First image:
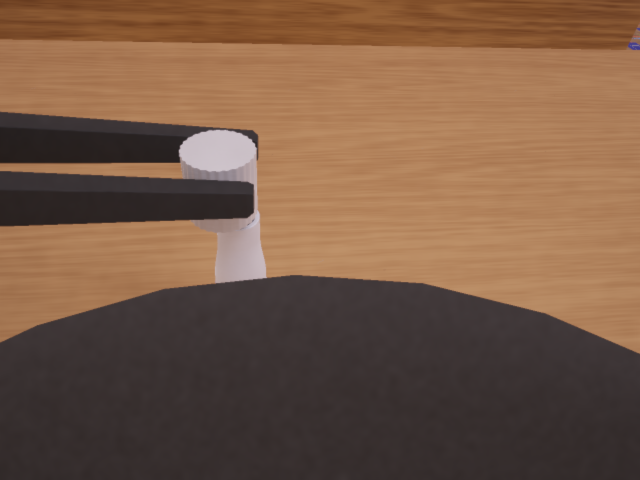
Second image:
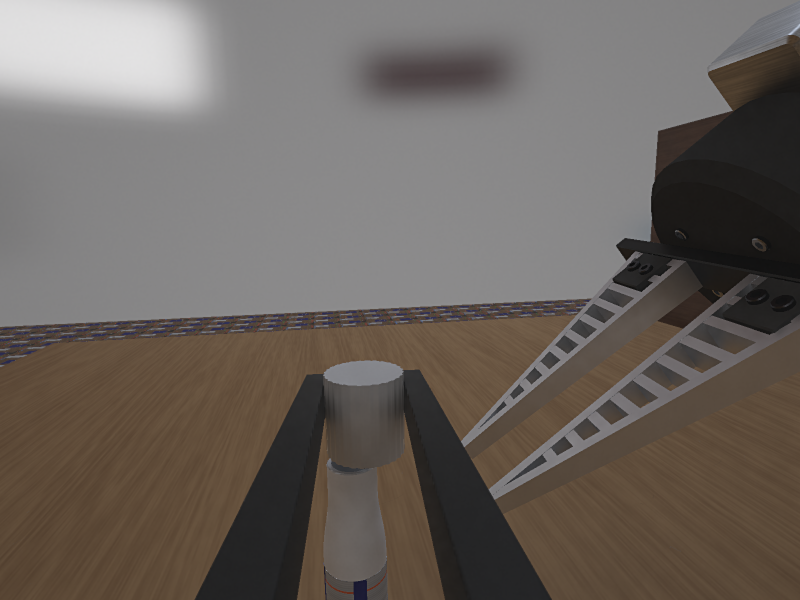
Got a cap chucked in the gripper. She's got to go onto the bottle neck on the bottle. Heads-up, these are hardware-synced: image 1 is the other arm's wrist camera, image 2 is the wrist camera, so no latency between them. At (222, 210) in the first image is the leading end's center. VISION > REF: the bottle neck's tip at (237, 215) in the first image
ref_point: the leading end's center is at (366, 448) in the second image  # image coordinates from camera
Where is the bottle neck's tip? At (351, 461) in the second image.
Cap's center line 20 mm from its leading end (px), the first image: (218, 156)
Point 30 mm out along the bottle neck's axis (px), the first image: (233, 136)
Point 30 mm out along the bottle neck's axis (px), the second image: (348, 361)
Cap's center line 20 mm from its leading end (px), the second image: (363, 380)
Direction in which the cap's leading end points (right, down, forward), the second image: [0.02, 0.99, 0.17]
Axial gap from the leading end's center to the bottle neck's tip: 5.7 mm
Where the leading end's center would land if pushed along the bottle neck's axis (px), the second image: (366, 467)
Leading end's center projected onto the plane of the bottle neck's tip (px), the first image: (224, 223)
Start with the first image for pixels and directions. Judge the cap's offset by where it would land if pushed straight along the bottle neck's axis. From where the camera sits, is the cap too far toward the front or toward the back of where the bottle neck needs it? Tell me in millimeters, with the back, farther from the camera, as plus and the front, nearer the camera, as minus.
-3.7 mm
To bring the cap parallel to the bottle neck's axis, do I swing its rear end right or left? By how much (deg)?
0 deg
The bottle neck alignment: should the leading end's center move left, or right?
Right
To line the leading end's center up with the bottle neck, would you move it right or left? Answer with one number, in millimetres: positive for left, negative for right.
-4.6
